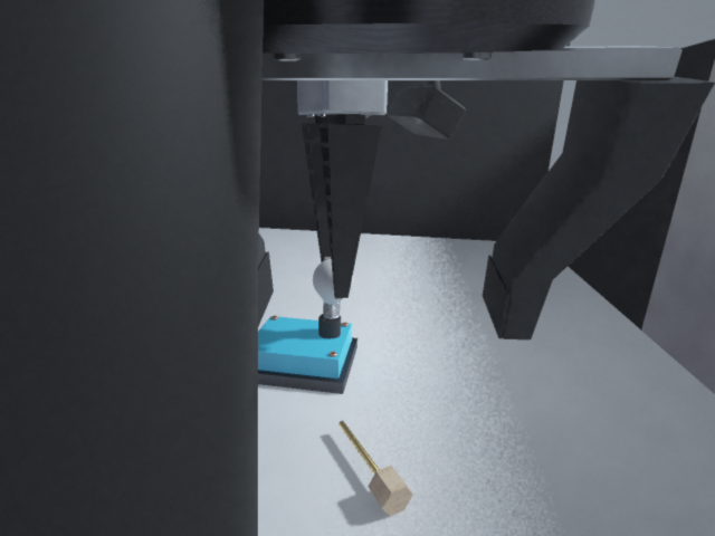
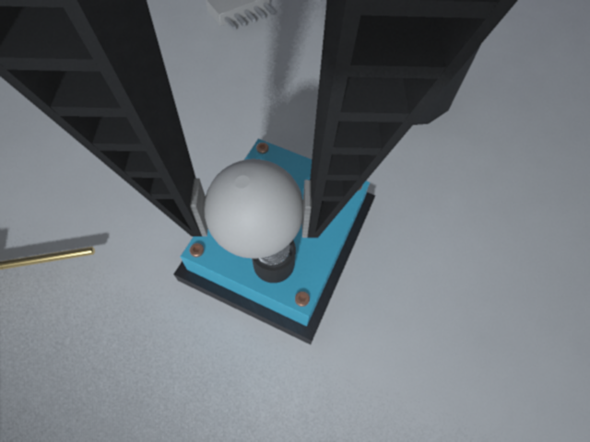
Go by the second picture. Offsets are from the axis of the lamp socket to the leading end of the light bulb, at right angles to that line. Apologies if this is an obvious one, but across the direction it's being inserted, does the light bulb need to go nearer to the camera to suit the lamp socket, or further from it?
further
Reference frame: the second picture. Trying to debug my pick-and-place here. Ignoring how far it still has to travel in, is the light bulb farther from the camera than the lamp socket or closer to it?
Closer
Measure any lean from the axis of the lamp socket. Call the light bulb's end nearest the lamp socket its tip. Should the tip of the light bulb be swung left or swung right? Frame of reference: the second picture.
It should be swung left.
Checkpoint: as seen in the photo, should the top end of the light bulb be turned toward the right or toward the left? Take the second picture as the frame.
right
